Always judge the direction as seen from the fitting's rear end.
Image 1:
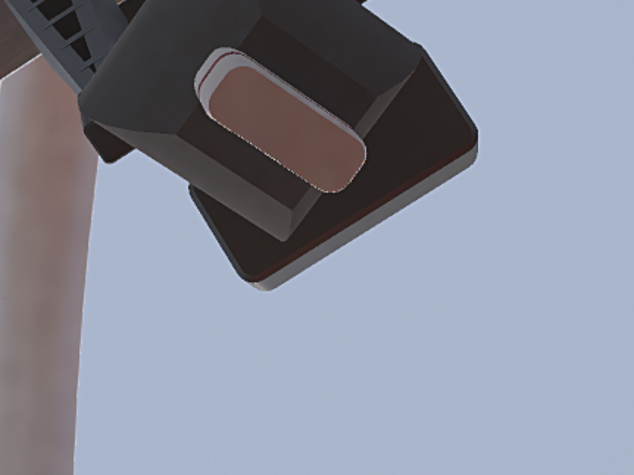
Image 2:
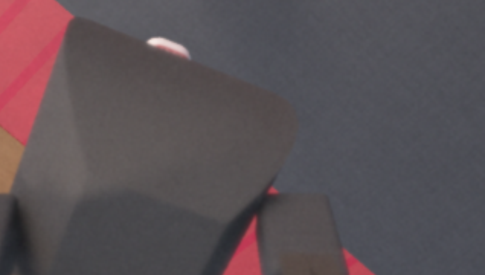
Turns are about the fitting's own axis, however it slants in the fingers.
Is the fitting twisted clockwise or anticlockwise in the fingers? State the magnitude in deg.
Clockwise, 22°
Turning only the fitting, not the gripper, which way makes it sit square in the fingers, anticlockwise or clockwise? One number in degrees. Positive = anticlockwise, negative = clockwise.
22
